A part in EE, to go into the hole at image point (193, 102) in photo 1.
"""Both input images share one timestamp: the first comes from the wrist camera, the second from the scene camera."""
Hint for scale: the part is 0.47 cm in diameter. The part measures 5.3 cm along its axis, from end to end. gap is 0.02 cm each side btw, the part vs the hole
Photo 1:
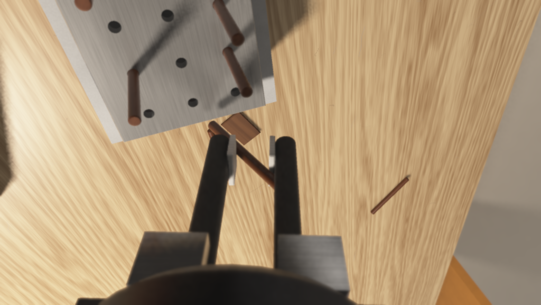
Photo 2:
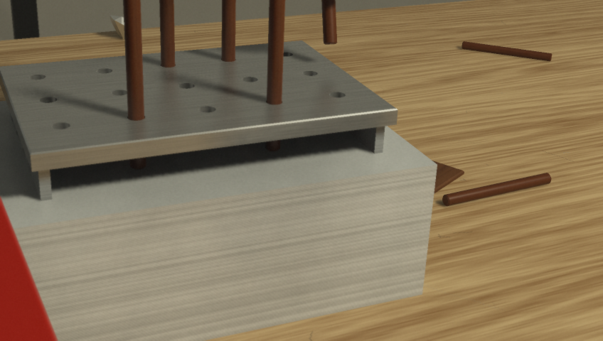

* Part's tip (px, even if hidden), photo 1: (211, 124)
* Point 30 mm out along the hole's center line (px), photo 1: (202, 139)
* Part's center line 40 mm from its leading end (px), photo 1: (260, 169)
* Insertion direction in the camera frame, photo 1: [-0.28, -0.62, 0.73]
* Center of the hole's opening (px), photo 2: (310, 73)
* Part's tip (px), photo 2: (330, 44)
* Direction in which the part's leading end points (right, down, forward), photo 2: [0.05, 1.00, 0.07]
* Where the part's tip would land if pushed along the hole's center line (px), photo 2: (329, 65)
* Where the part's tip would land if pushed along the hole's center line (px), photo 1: (209, 115)
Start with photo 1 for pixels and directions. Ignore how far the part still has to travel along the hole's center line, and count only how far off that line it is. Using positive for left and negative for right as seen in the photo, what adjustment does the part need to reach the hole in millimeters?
+5.9 mm
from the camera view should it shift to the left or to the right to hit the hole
to the left
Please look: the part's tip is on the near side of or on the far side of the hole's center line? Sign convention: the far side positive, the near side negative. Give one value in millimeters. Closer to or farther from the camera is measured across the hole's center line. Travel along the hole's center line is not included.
9.8
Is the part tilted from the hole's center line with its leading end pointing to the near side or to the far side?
Near side
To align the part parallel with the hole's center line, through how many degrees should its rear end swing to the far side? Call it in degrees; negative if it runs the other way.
-3.8
